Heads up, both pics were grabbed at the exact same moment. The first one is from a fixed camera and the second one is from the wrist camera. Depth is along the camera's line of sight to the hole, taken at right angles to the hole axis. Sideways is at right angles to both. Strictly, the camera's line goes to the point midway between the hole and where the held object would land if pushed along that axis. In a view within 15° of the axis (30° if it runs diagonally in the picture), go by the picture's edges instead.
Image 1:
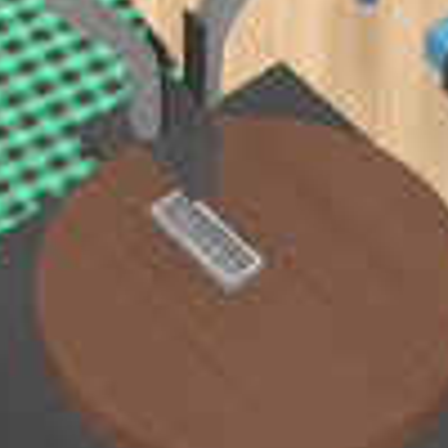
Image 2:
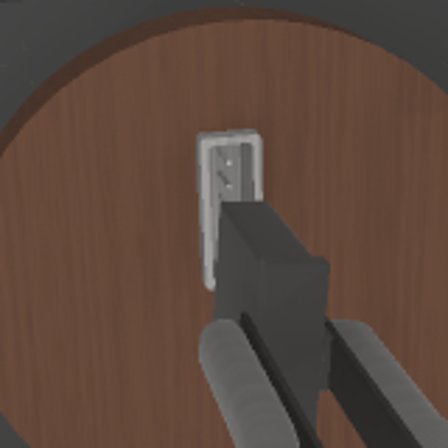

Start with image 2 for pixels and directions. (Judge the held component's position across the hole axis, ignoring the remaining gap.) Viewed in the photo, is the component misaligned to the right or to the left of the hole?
Left
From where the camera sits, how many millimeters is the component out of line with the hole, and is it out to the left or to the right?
4.6 mm, to the left
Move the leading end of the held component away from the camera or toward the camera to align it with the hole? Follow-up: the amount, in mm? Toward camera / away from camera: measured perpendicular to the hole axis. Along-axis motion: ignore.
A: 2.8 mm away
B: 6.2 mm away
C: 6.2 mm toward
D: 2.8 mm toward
B
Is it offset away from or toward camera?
Toward
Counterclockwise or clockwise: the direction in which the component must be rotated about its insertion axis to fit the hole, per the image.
counterclockwise
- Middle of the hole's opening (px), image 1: (206, 234)
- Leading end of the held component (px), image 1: (173, 162)
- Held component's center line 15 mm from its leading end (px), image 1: (174, 114)
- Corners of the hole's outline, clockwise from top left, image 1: (157, 208), (184, 192), (256, 261), (229, 277)
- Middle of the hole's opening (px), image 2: (232, 213)
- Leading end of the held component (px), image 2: (238, 282)
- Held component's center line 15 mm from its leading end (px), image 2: (278, 347)
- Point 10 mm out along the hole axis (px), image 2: (252, 242)
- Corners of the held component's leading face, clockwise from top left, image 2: (219, 200), (269, 199), (257, 360), (209, 361)
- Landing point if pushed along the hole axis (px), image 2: (190, 198)
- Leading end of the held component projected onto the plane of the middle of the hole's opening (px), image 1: (171, 240)
